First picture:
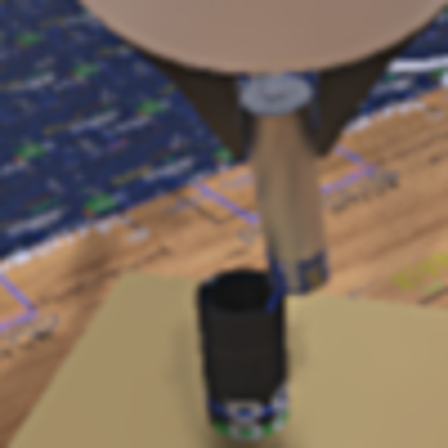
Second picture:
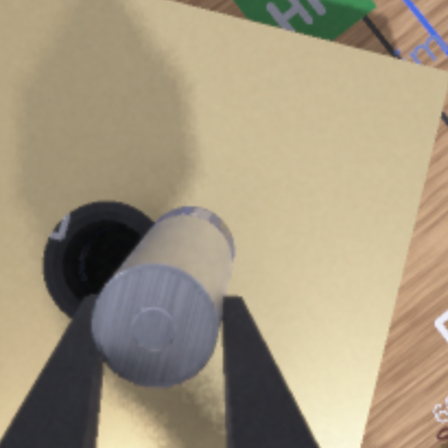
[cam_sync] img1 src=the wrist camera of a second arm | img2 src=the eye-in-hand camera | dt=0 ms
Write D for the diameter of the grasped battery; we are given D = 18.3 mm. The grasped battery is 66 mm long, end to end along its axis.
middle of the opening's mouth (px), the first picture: (239,291)
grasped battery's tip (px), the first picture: (299,274)
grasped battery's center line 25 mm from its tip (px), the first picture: (291,210)
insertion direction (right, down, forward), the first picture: [0.10, 0.80, 0.60]
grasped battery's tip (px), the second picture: (190,250)
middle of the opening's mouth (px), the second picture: (105,264)
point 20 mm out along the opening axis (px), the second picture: (96,264)
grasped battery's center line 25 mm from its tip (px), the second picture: (179,273)
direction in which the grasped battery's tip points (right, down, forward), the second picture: [0.08, -0.10, 0.99]
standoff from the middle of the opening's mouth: 3.2 mm
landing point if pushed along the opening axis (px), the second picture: (190,250)
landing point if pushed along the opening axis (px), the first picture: (300,283)
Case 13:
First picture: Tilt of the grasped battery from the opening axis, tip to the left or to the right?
right
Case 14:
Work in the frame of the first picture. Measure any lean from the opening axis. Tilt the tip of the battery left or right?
Left
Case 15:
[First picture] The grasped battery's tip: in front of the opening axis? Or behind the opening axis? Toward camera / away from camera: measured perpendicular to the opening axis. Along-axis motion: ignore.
behind
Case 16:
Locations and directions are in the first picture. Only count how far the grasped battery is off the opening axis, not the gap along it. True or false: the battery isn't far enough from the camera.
False
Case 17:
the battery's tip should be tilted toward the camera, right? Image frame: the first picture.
yes
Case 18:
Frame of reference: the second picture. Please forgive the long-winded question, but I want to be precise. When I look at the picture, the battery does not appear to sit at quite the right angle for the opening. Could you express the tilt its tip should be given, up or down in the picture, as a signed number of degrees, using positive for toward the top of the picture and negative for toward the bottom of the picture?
-11°
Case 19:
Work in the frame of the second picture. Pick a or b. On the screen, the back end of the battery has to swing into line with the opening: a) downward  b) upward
b
